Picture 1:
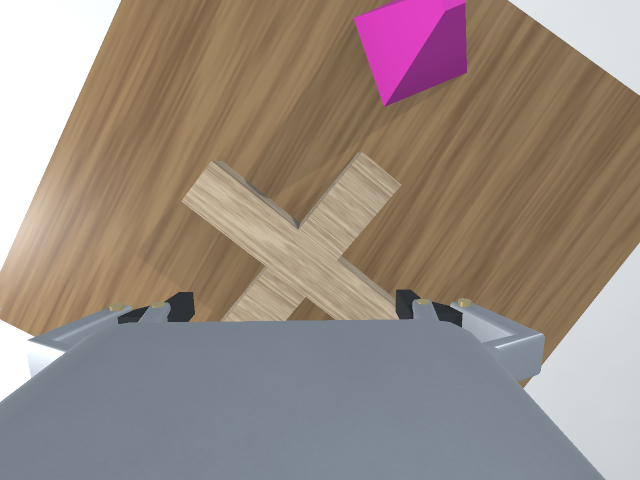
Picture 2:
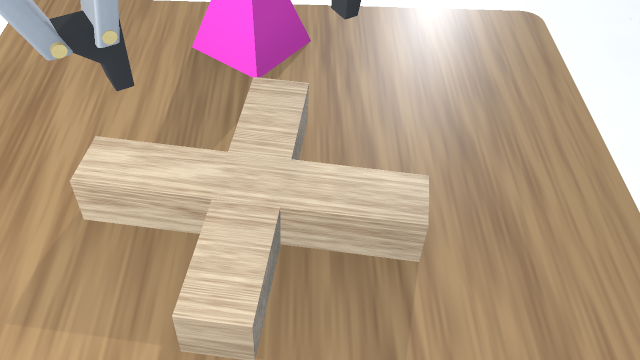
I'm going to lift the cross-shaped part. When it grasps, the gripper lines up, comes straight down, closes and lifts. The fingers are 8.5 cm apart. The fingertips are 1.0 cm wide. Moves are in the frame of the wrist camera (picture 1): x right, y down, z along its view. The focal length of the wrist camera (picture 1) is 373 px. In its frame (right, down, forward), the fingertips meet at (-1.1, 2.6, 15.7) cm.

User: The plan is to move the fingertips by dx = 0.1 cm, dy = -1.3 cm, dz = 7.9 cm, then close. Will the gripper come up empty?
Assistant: No

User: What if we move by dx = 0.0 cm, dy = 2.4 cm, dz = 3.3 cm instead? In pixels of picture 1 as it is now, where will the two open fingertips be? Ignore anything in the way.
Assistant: (215, 338) and (382, 336)

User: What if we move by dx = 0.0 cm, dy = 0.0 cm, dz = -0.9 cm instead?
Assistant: (186, 306) and (400, 304)

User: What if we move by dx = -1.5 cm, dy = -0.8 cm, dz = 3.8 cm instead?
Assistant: (190, 275) and (352, 273)

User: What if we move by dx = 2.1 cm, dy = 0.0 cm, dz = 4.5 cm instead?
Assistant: (261, 289) and (417, 288)
